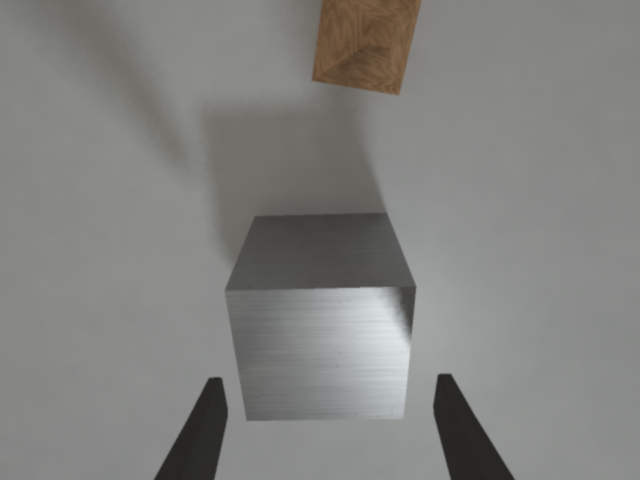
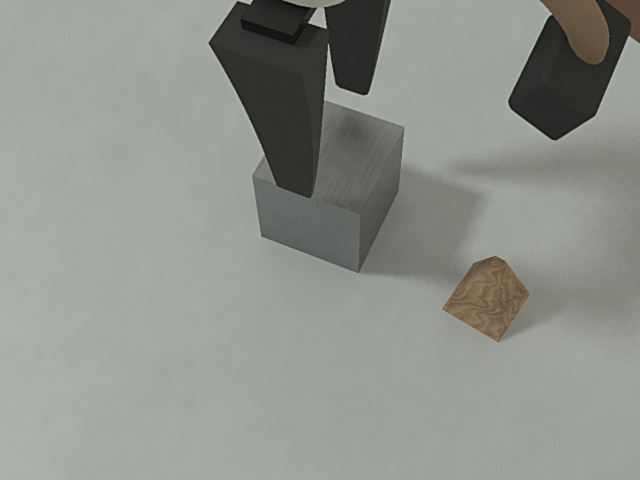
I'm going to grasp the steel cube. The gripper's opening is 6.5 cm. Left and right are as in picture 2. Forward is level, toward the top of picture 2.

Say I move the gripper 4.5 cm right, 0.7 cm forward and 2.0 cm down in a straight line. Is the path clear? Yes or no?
No
